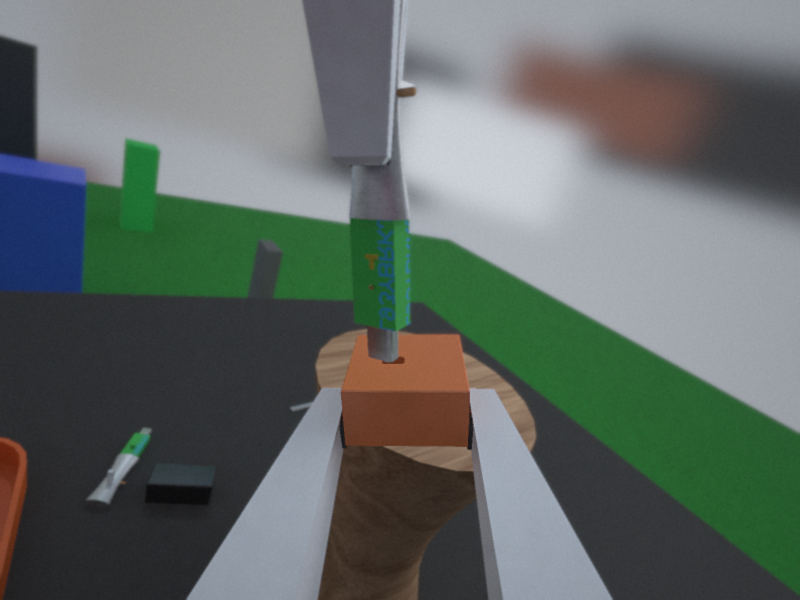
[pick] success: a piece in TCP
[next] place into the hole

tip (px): (383, 356)

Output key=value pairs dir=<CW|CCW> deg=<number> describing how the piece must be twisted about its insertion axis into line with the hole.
dir=CCW deg=30

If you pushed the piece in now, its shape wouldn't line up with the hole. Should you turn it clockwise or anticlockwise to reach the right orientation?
Turn it anticlockwise.
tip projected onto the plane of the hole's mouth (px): (386, 432)
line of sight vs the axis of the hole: 60°
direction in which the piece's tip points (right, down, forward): [0.02, 0.96, 0.29]
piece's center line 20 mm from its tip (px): (380, 248)

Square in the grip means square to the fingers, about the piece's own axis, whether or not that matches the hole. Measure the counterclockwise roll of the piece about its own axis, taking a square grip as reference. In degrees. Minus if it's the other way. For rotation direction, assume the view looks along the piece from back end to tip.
-30

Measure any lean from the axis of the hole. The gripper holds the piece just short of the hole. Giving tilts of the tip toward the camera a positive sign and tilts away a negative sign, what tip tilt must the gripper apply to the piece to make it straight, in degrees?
-5°

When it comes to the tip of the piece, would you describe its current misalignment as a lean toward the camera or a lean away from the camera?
Toward
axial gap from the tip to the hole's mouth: 17 mm

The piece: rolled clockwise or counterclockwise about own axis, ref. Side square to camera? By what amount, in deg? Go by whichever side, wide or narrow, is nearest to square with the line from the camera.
35° clockwise

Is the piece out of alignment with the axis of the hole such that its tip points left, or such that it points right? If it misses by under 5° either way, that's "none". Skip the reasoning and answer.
none

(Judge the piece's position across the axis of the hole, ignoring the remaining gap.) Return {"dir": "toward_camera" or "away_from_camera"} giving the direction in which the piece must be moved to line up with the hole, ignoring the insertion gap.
{"dir": "away_from_camera"}
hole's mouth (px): (392, 360)
